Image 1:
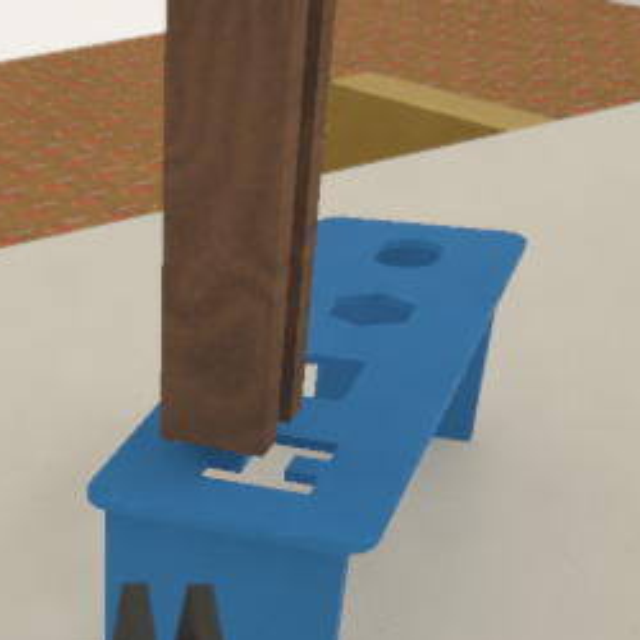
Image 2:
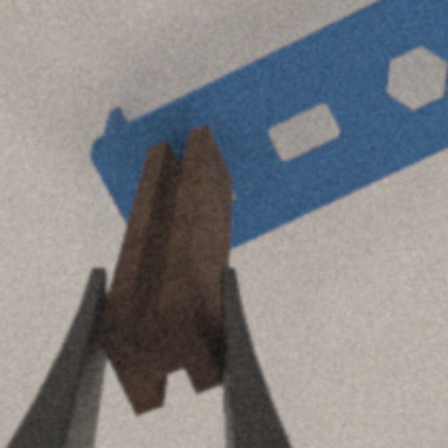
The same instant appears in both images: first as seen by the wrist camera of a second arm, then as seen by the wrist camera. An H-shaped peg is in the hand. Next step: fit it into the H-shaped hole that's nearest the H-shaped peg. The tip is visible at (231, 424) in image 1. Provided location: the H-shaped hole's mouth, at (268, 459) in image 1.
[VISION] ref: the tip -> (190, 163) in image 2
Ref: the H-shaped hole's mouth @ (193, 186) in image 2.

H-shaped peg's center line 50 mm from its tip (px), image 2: (178, 246)
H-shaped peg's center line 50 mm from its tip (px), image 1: (250, 40)
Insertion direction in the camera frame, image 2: [0.00, -0.23, 0.97]
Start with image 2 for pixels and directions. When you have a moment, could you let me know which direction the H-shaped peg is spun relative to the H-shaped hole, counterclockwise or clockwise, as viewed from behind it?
Clockwise
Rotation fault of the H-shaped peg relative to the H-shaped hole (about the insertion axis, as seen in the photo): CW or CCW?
CW
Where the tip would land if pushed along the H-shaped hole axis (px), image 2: (191, 159)
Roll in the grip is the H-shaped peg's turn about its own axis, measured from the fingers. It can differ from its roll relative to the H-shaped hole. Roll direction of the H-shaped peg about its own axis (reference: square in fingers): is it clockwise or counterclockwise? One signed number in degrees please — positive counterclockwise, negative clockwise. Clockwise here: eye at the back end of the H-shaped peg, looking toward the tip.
23
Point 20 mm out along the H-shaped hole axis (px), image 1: (280, 319)
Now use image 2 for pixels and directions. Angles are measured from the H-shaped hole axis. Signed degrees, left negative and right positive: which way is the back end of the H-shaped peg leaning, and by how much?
-3°
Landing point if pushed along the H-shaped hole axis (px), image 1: (229, 444)
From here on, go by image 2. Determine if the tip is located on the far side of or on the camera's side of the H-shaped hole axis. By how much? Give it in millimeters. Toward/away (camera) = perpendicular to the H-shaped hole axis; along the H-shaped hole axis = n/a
Camera's side, 6.7 mm
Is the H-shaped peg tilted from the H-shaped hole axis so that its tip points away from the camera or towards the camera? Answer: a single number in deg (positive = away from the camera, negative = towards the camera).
-1
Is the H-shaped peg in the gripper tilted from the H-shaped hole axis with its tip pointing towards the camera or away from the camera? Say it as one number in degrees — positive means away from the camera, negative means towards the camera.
-1
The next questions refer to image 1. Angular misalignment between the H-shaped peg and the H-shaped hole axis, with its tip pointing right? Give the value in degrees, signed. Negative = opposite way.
1
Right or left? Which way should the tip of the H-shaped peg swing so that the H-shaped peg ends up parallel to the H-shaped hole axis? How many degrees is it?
Left, 1°
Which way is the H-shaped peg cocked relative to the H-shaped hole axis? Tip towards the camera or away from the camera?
Away
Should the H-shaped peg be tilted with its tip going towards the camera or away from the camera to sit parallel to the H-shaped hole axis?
Towards
